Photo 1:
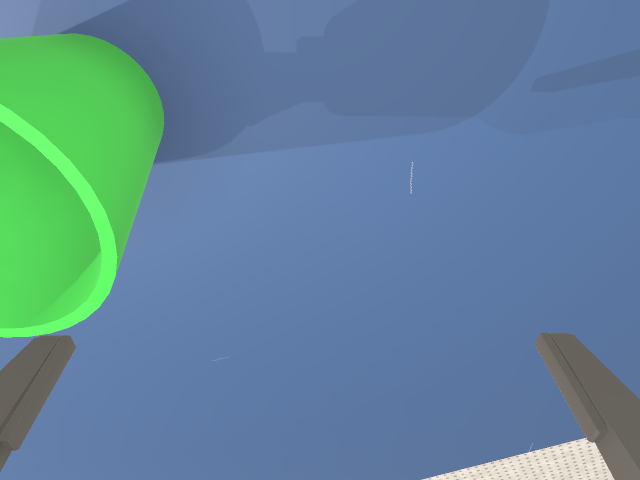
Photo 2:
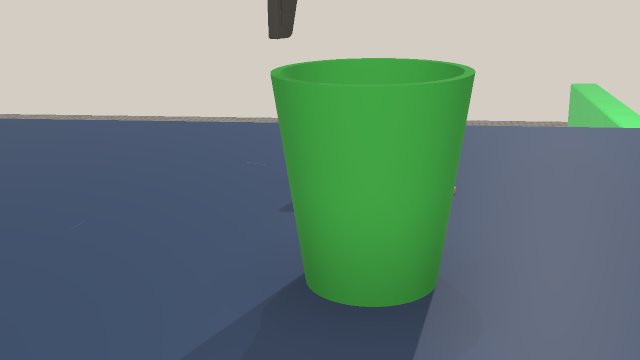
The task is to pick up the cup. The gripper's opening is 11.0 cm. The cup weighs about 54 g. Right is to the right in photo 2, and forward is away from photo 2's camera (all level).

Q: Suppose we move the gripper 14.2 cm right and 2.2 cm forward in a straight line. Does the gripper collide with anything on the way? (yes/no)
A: no
